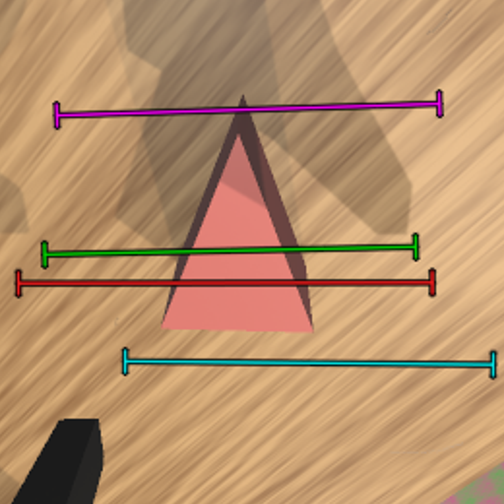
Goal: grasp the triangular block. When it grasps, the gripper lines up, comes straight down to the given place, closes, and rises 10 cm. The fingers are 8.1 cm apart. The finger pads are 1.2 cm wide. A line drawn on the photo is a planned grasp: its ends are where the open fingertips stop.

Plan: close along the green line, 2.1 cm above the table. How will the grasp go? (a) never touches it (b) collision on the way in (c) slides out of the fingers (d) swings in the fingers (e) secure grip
e
